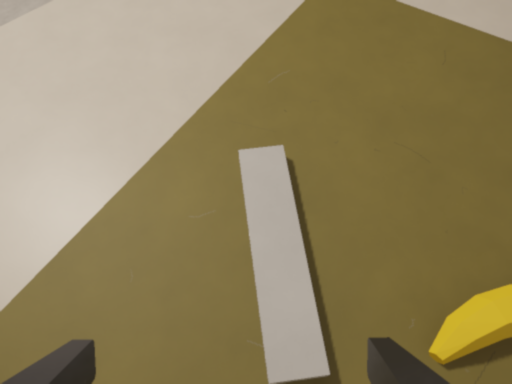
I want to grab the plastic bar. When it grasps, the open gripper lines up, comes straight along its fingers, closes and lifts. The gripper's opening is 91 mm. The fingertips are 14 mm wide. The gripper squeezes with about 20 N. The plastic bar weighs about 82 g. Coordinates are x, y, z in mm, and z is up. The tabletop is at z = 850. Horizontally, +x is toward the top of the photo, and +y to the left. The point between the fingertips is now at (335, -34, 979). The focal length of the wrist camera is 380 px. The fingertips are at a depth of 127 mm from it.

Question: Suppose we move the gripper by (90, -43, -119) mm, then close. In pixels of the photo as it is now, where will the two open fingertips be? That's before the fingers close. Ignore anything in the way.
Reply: (243, 243) and (369, 241)

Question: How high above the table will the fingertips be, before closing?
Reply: 10 mm

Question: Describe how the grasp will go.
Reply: It's held firmly, and lifts cleanly.

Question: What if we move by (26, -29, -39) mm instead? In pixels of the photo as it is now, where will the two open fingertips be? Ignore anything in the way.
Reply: (202, 305) and (402, 303)

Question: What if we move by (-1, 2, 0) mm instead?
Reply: (88, 361) and (362, 359)
